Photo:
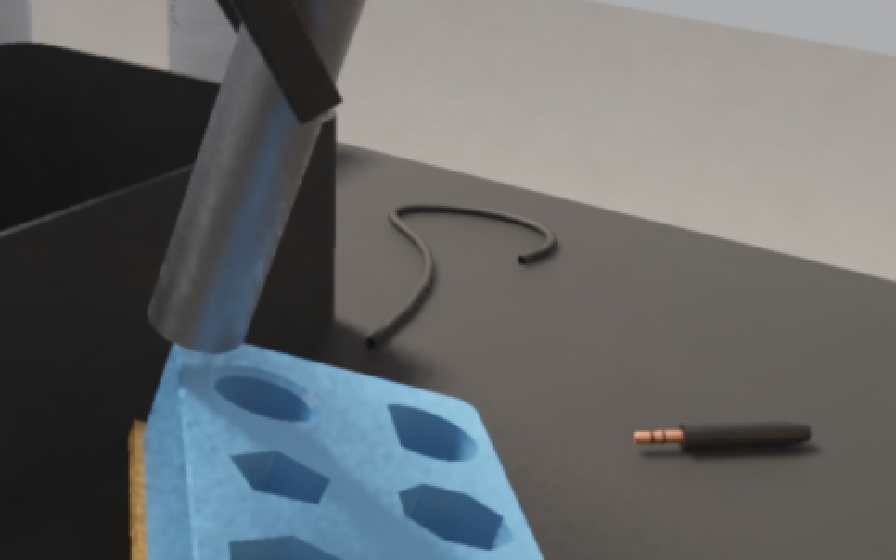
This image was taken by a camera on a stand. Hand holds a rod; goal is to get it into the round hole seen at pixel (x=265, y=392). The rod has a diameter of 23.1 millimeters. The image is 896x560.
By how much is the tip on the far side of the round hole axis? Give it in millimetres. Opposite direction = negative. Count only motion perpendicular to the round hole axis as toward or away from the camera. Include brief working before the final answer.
Tip at x=196, y=324, round hole at x=265, y=392
Gap along the axis ≈ 9.5 mm
Pushed straight in, it lands at x=184, y=360
Its miss has a component of 5.9 px away from the camera
Scale that way ≈ 1.61 px/mm
Offset = 5.9 / 1.61 = 3.7 mm
=> 3.7
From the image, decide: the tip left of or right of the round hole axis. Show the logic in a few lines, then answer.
Tip at x=196, y=324, round hole at x=265, y=392
Gap along the axis ≈ 9.5 mm
Pushed straight in, it lands at x=184, y=360
Its miss has a component of 87.1 px left
Scale that way ≈ 4.28 px/mm
Offset = 87.1 / 4.28 = 20.4 mm
=> left
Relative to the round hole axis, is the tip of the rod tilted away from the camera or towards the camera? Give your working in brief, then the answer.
If it were straight, the rod would be seen about 69° from end-on
It's seen about 59° from end-on
Its tail end leans 69 - 59 = 10° towards the camera, so its tip points away from the camera
=> away
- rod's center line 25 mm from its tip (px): x=226, y=235
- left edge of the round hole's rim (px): x=217, y=376
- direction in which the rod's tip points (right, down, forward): [-0.36, 0.80, 0.48]
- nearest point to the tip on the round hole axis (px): x=277, y=357
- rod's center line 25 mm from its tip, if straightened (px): x=228, y=227
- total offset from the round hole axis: 20.7 mm
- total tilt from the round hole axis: 10 deg
